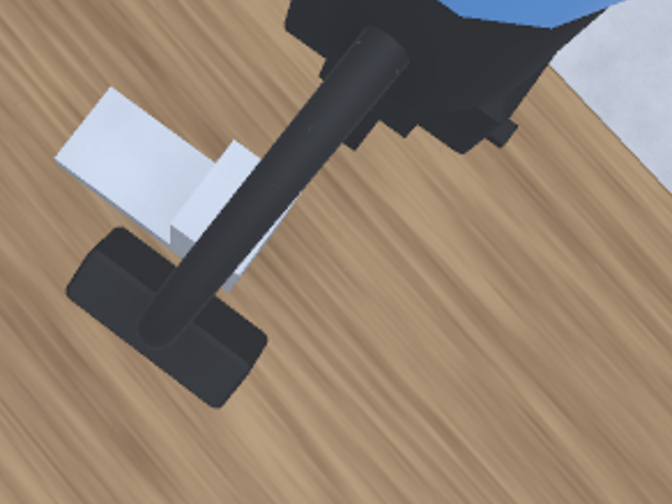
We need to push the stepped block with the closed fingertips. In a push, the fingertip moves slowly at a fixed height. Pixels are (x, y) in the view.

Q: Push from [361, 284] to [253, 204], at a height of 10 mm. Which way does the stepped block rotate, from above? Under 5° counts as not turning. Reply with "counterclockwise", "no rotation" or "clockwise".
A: counterclockwise
